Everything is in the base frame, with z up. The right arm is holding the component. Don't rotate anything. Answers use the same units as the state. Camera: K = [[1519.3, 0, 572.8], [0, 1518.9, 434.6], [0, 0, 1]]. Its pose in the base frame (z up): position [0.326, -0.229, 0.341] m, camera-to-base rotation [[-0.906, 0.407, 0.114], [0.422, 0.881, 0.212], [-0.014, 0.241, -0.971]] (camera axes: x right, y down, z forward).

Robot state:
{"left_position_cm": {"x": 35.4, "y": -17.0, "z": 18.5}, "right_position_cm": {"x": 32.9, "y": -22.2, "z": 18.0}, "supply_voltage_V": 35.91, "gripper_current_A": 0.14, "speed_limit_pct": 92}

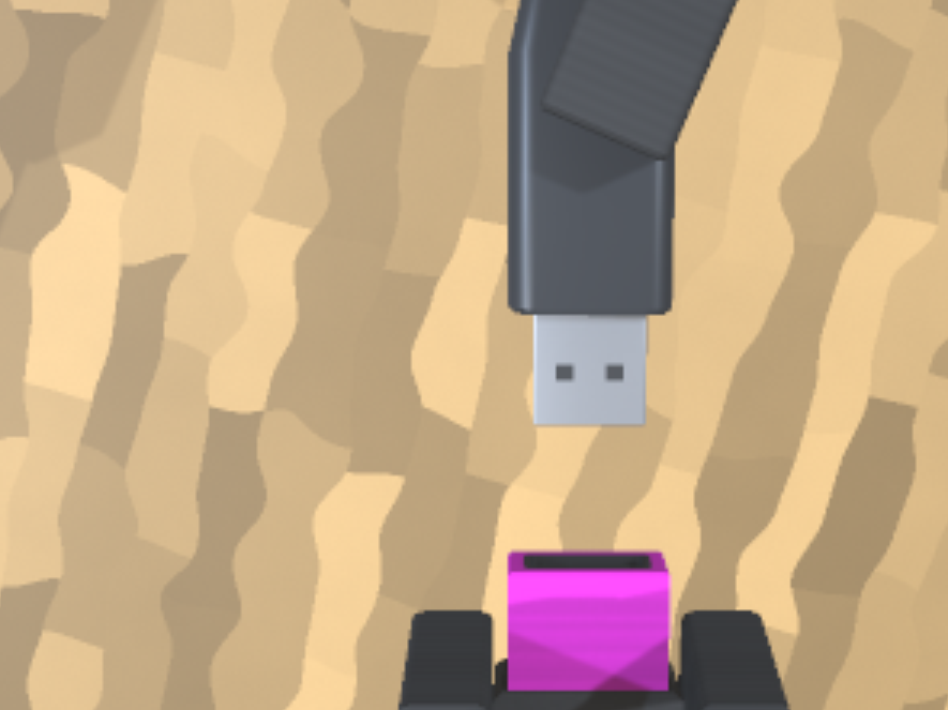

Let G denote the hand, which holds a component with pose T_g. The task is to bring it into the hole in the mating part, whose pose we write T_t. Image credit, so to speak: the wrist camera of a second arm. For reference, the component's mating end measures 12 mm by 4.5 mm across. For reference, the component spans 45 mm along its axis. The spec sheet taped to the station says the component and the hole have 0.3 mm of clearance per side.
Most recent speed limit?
92%
